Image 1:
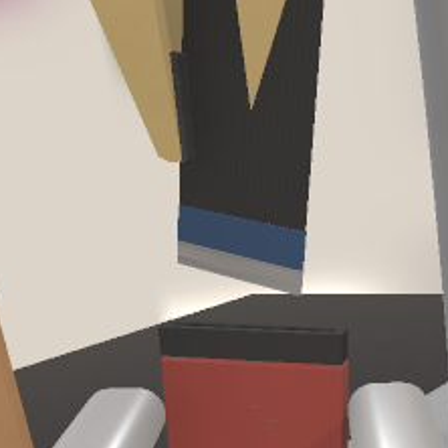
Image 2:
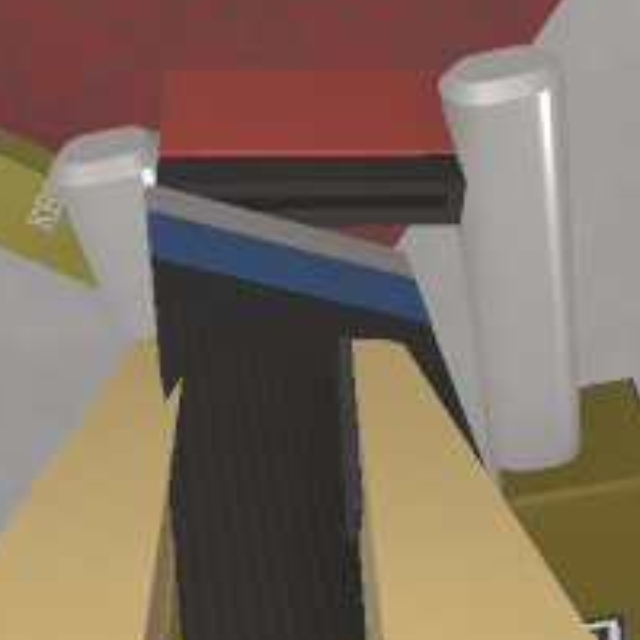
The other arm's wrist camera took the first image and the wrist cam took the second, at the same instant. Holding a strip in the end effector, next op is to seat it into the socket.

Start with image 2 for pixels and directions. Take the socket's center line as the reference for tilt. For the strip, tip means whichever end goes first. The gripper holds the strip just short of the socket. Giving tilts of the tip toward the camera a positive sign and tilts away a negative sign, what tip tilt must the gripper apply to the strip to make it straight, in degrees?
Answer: -2°
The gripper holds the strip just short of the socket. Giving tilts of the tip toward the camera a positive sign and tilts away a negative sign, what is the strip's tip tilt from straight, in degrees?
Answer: +2°
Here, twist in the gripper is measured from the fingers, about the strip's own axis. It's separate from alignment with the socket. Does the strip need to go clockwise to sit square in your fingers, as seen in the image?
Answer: No
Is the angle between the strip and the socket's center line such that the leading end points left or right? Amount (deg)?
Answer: Left, 6 degrees
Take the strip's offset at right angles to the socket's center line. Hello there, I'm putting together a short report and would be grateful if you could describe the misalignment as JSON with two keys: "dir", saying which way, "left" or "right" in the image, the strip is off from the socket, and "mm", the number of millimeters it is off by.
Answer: {"dir": "left", "mm": 3.2}
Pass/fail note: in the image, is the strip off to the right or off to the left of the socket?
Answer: Off to the left
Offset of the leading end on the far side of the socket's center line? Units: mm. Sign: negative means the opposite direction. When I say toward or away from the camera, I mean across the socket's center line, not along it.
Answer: -3.7
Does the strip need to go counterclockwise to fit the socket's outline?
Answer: Yes
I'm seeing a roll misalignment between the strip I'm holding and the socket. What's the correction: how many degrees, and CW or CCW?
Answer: 23° CCW
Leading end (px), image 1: [236, 278]
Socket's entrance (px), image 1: [252, 326]
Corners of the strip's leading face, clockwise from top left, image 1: [177, 263], [182, 262], [300, 294], [296, 295]
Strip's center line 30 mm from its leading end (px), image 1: [245, 84]
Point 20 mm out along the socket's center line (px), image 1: [246, 202]
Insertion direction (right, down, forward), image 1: [0.02, 0.94, 0.35]
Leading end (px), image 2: [280, 223]
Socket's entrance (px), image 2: [311, 205]
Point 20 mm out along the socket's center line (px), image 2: [327, 342]
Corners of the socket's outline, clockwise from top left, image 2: [175, 199], [446, 197], [444, 210], [176, 213]
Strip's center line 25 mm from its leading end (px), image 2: [330, 426]
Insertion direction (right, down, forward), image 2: [-0.05, -0.61, 0.79]
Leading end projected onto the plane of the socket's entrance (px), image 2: [277, 178]
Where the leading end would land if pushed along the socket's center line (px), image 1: [238, 321]
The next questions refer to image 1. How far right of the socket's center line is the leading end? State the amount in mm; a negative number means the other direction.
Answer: -2.3
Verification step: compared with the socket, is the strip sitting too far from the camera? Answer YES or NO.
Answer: YES
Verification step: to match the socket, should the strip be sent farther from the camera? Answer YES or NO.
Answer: NO
